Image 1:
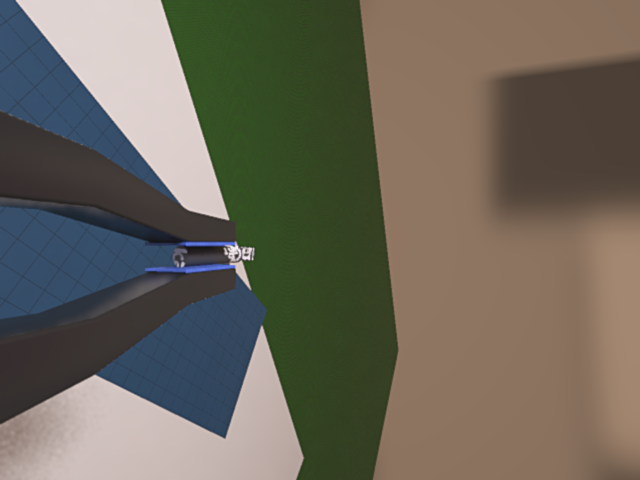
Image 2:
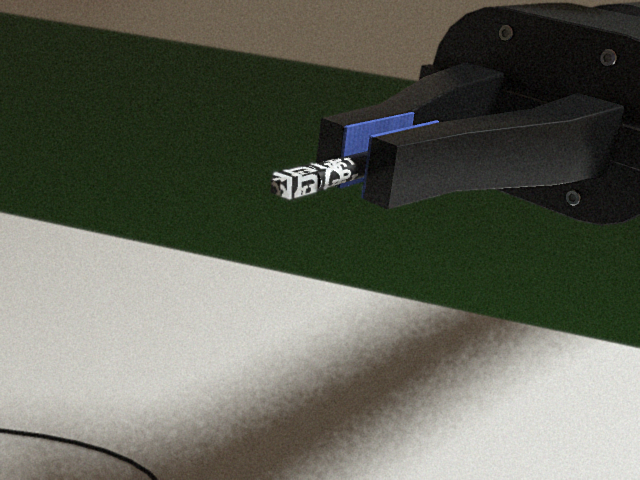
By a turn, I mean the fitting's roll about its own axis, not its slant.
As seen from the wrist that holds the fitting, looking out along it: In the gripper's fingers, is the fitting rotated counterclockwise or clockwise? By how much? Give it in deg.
clockwise, 5 degrees

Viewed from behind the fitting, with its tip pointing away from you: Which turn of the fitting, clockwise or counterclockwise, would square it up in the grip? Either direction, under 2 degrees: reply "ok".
counterclockwise

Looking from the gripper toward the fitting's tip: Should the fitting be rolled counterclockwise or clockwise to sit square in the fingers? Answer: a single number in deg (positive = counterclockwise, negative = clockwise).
5
